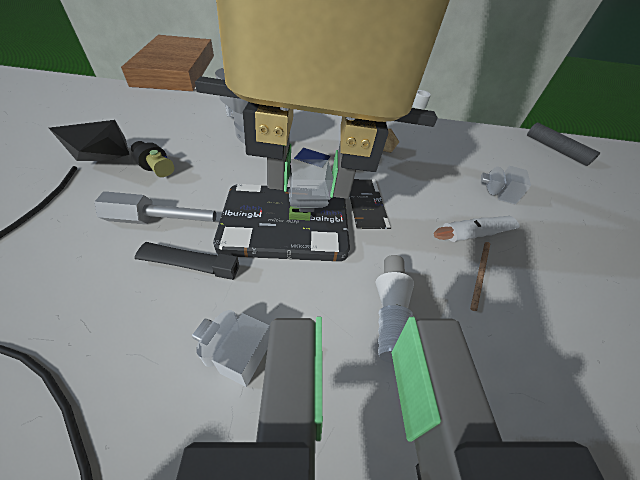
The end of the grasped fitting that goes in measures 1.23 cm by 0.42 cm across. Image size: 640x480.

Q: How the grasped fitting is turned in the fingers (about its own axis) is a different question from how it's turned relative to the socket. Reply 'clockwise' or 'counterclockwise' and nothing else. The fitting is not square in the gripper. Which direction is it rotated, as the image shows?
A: counterclockwise

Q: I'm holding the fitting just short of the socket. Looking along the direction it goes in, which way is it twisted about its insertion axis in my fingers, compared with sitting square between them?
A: Counterclockwise

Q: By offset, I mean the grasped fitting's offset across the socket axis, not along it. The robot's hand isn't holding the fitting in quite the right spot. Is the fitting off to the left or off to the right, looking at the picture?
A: It's off to the right.

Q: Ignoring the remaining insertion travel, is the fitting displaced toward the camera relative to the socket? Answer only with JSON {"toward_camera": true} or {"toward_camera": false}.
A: {"toward_camera": true}
